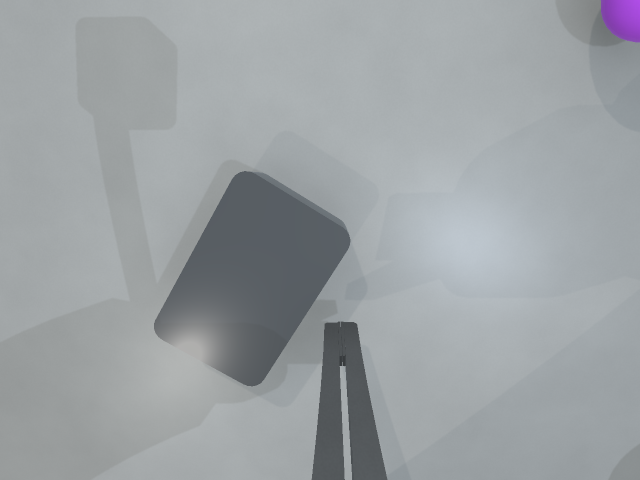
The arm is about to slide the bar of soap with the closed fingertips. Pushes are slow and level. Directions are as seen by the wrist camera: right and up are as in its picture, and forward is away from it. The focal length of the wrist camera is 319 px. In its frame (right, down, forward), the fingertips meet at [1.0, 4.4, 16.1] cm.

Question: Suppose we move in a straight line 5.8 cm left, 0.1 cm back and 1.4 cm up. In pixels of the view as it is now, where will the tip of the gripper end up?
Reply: [224, 299]

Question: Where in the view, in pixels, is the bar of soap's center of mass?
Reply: [255, 277]

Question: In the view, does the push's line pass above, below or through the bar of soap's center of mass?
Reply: Below it

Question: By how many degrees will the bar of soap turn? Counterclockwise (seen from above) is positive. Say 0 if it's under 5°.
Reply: -38
